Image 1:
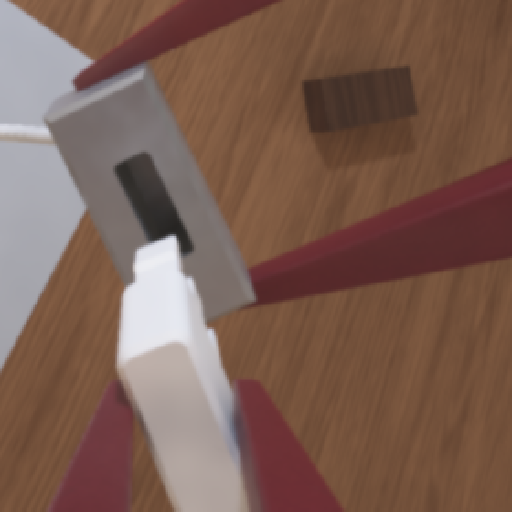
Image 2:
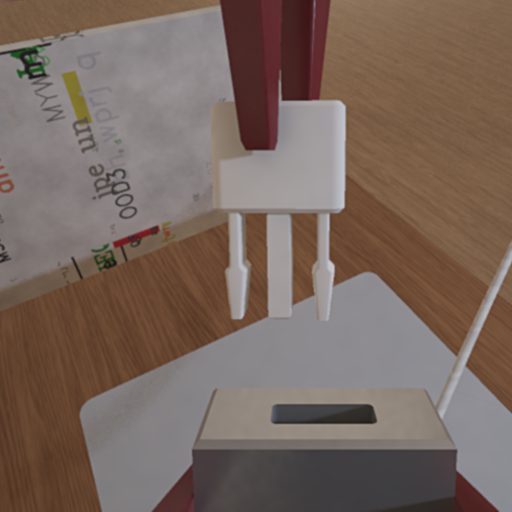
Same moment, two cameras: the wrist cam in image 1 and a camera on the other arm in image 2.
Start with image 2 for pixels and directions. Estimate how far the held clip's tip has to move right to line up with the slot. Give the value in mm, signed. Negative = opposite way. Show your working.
Tip at [281, 313], slot at [323, 413]
Gap along the axis ≈ 23.5 mm
Pushed straight in, it lands at [281, 413]
Its miss has a component of 41.3 px left
Scale that way ≈ 4.43 px/mm
Offset = 41.3 / 4.43 = 9.3 mm
So: +9.3

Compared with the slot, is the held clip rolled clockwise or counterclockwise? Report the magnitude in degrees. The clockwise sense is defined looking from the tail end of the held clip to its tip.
clockwise, 4°

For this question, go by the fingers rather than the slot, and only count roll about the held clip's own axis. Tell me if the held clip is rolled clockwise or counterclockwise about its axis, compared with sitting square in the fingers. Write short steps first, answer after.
Across its tip, its midline runs from [234, 312] to [328, 314]
Square in the fingers, that would run from [241, 306] to [324, 320]
So it's rolled about 22° counterclockwise
So: counterclockwise
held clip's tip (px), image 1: [176, 295]
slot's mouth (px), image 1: [154, 208]
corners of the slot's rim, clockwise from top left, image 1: [111, 166], [147, 149], [196, 251], [161, 267]
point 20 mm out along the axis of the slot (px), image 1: [154, 241]
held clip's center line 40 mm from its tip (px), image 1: [186, 418]
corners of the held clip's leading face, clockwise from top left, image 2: [237, 307], [328, 308], [328, 320], [230, 318]
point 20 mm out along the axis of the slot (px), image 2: [323, 329]
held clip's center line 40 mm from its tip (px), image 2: [279, 126]
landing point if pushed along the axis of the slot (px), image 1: [173, 249]

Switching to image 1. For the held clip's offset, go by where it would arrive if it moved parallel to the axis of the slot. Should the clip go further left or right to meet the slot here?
left

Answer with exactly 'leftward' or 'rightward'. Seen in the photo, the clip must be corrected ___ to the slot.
leftward

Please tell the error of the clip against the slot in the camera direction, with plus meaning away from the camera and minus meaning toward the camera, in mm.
+8.6 mm

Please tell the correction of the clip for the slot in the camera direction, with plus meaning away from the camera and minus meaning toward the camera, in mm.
-8.6 mm
